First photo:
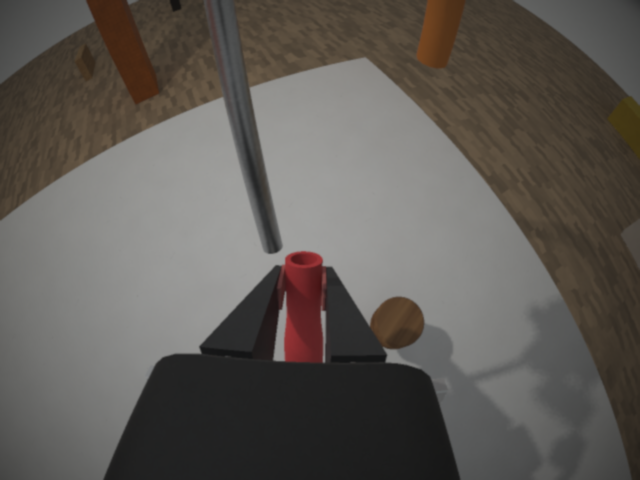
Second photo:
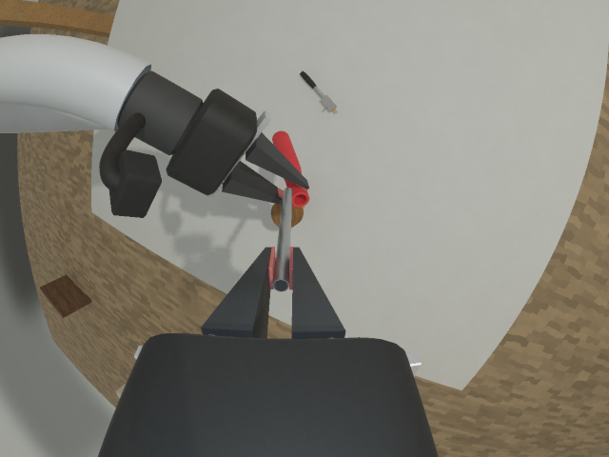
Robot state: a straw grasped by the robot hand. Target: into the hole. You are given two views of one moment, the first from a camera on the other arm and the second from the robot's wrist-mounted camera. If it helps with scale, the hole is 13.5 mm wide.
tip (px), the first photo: (272, 246)
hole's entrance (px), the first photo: (303, 259)
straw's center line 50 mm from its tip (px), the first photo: (243, 124)
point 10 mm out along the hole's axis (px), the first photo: (303, 240)
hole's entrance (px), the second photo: (300, 199)
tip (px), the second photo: (287, 191)
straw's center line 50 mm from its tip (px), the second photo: (285, 216)
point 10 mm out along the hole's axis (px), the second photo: (302, 206)
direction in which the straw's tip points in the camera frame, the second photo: [-0.02, -0.46, 0.89]
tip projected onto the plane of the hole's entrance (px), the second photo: (284, 179)
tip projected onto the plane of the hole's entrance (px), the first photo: (274, 288)
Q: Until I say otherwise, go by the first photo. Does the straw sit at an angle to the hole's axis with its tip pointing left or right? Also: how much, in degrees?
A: right, 8°
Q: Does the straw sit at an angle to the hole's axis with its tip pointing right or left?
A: right
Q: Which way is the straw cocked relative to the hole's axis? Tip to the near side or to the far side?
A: far side
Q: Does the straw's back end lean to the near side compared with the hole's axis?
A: yes
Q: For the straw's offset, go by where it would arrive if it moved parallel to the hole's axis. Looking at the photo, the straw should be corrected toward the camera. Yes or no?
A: No
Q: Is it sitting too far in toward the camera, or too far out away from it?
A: Too far in toward the camera
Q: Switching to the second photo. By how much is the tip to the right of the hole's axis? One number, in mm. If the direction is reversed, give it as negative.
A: -8.9
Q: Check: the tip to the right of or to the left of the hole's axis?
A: left
